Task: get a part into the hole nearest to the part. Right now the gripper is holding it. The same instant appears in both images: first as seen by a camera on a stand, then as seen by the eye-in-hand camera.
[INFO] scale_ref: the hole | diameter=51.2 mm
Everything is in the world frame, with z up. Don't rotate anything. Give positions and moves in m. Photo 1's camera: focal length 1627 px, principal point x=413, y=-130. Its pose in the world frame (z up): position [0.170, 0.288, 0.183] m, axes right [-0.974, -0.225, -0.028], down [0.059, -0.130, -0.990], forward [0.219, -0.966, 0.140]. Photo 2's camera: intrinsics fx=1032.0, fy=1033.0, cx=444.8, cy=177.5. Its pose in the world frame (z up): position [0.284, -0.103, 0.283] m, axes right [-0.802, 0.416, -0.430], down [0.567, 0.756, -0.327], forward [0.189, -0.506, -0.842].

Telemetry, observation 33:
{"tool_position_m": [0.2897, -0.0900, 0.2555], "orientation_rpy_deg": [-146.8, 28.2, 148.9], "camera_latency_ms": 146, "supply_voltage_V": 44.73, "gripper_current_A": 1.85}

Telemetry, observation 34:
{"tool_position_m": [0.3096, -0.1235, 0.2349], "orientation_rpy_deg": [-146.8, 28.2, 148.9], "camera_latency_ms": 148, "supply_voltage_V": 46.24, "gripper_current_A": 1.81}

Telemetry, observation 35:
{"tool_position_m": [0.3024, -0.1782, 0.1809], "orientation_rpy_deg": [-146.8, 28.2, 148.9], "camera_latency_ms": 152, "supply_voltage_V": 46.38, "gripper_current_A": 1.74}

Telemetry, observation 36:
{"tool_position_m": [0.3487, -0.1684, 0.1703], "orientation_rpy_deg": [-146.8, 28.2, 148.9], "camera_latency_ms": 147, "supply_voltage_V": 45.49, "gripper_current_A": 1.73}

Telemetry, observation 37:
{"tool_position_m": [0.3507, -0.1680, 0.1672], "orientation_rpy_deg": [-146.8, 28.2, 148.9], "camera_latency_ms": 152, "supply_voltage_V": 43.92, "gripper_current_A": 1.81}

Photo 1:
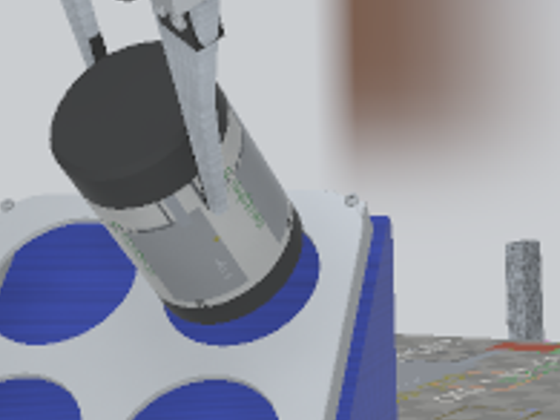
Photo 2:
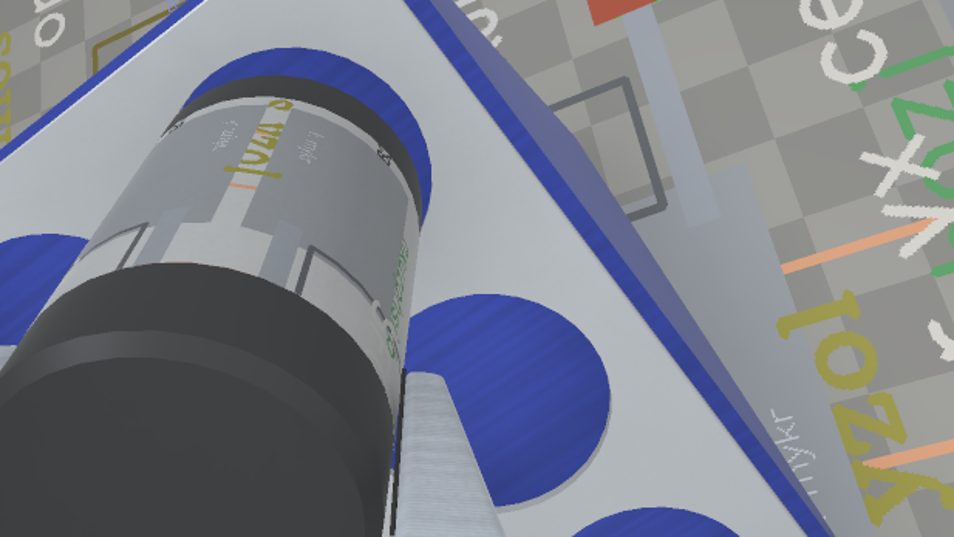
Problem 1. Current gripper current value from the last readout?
1.81 A

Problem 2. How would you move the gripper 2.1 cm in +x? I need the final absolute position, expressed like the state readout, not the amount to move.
[0.3717, -0.1680, 0.1672]

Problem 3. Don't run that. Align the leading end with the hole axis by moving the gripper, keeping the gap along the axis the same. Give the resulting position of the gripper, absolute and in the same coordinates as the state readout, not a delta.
[0.3502, -0.1679, 0.1671]

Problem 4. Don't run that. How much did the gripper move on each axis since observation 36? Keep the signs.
[0.0020, 0.0004, -0.0031]
